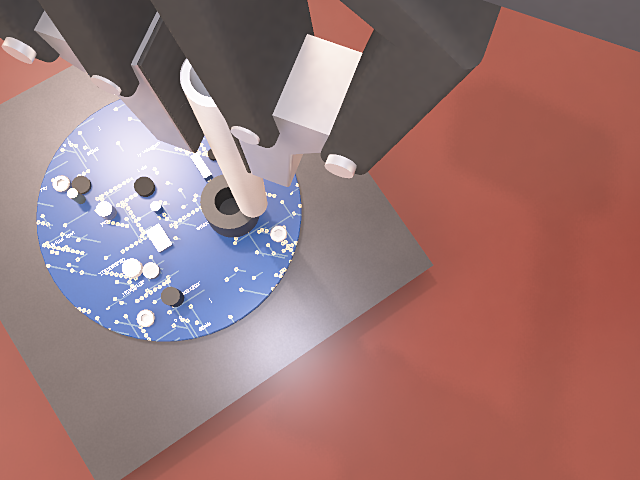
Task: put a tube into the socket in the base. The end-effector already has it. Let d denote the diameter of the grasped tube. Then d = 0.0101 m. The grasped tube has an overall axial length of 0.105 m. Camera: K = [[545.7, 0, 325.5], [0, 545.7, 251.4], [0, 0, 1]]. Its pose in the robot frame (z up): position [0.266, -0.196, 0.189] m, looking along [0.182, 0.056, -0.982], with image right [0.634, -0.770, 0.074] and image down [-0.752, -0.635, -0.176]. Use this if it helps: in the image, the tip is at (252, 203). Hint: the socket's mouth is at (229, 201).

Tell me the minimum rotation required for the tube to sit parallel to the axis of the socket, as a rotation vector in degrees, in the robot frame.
[-2, 3, 0]
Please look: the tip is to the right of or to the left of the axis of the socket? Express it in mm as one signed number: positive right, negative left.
+8
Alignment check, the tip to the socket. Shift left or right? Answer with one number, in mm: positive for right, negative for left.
-8
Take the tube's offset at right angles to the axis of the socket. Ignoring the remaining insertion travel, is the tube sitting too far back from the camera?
No.
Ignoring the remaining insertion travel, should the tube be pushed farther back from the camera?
Yes.
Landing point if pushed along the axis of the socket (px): (253, 205)
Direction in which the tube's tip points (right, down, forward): [-0.07, 0.10, 0.99]
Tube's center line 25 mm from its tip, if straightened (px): (248, 181)
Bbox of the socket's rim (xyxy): [214, 187, 243, 215]
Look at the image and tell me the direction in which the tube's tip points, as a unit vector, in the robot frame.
[0.06, 0.04, -1.00]
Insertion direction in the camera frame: [-0.07, 0.18, 0.98]
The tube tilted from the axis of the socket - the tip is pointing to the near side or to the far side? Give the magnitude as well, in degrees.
4° to the far side
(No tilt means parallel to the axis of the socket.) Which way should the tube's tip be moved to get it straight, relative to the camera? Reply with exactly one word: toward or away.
toward
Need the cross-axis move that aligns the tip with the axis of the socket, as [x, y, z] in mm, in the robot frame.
[-4.4, 7.5, 0.0]
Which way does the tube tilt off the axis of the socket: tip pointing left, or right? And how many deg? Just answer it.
1° right
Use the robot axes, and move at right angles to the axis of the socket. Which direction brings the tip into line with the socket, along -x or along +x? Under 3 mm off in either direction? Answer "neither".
-x
